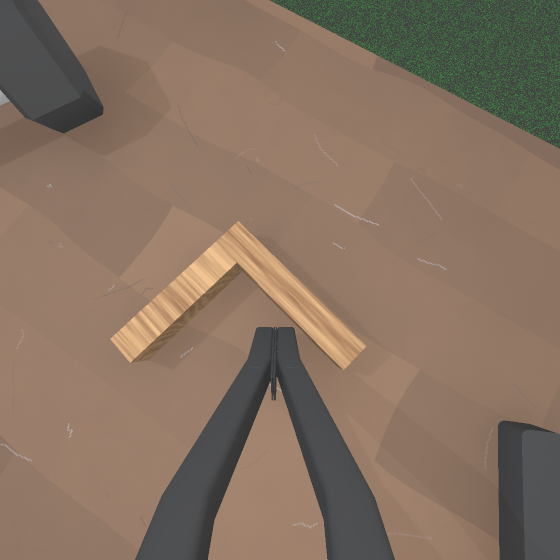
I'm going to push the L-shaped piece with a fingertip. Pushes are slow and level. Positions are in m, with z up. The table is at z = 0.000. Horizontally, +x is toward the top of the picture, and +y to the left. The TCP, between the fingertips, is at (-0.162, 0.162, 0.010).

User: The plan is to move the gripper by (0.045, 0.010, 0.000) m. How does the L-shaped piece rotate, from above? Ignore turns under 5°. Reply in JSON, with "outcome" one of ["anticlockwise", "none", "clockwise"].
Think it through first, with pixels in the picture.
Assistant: The push goes from (275, 337) to (257, 254).
In the picture, it goes mostly up.
The center of mass is at (241, 298).
The push's line passes right of the center of mass.
Pushing up, right of the center of mass, turns it counterclockwise.
Answer: {"outcome": "anticlockwise"}

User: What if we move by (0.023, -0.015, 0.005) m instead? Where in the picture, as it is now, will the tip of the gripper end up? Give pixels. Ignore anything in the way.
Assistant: (304, 291)
